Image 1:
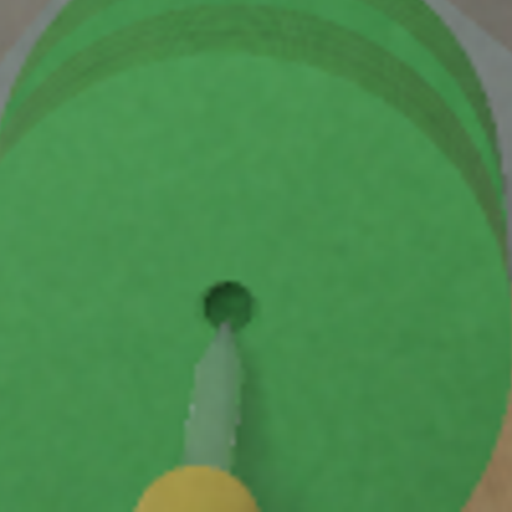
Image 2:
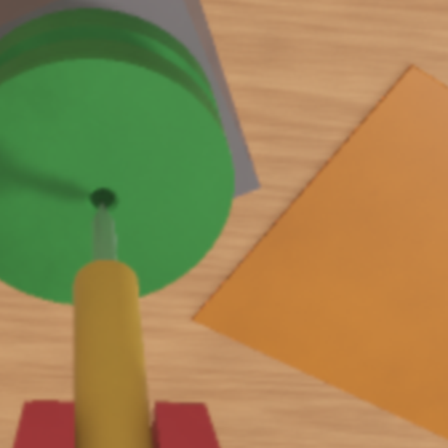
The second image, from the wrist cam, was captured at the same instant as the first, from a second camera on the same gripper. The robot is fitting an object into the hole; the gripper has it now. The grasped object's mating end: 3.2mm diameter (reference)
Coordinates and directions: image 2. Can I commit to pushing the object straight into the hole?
Yes. It's lined up and straight, so push it straight in.
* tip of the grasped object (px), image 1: x=226, y=324
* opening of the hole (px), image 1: x=228, y=312
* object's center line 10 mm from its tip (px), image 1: x=210, y=433
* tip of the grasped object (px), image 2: x=102, y=204
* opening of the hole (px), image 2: x=102, y=200
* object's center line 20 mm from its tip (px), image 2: x=106, y=297
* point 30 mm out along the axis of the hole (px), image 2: x=108, y=349
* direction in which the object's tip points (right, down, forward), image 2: [-0.01, -0.56, 0.83]
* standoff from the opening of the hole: 1.1 mm
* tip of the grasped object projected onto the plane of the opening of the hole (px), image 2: x=101, y=200
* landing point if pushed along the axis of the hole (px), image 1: x=227, y=314
